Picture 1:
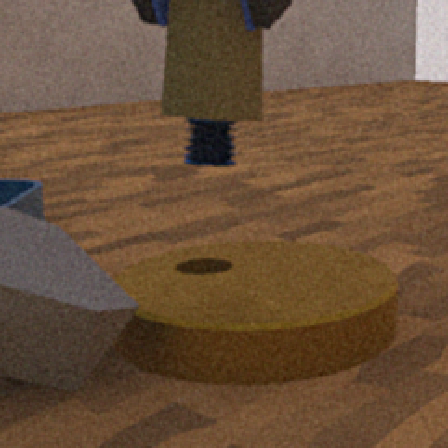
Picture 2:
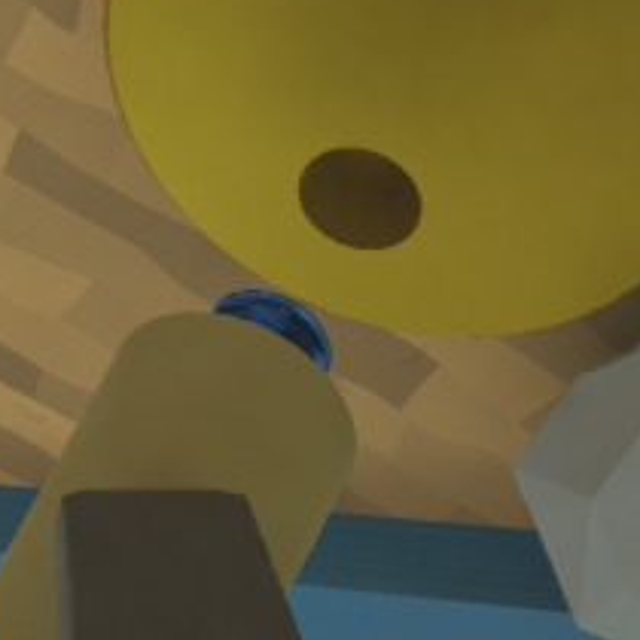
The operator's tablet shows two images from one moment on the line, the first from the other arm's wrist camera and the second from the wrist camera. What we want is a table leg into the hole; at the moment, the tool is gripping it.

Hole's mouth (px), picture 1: (204, 266)
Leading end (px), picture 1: (210, 164)
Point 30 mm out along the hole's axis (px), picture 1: (201, 167)
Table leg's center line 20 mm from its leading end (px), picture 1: (212, 96)
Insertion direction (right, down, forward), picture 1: [-0.02, 0.98, 0.19]
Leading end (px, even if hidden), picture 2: (271, 339)
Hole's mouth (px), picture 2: (359, 200)
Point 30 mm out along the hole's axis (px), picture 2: (311, 353)
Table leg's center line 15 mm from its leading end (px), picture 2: (227, 424)
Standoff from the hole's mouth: 30.0 mm
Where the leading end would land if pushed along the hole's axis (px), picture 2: (323, 188)
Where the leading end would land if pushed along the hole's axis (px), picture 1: (212, 261)
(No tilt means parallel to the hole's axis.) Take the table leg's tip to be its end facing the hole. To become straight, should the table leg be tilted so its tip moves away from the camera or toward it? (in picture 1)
It should be tilted so its tip moves away from the camera.
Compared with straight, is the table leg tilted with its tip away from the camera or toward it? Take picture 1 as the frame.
It's tilted with its tip toward the camera.
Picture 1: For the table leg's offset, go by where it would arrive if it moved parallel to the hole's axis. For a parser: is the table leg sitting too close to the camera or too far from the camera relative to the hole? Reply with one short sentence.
It is too far from the camera.
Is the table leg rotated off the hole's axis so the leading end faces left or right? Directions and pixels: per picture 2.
Right
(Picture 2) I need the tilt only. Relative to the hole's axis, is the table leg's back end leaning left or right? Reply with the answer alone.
Left
